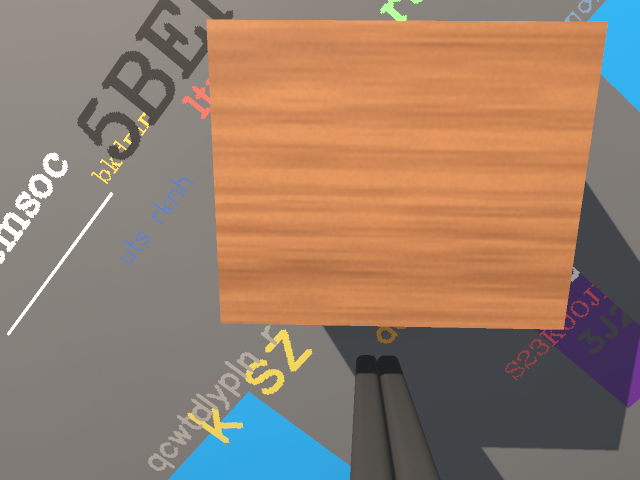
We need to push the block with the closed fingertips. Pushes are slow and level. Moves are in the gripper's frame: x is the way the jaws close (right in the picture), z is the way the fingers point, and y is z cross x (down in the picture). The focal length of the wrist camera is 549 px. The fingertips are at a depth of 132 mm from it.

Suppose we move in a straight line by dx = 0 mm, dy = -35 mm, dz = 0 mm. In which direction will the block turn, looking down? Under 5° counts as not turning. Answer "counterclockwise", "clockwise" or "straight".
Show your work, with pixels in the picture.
The push goes from (376, 380) to (378, 239).
In the picture, it goes mostly up.
The center of mass is at (382, 159).
The push's line passes through the center of mass.
Pushing up, through the center of mass, slides it with almost no turn.
Answer: straight

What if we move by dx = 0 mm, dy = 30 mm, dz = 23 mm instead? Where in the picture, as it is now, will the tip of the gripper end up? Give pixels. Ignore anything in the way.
(367, 430)
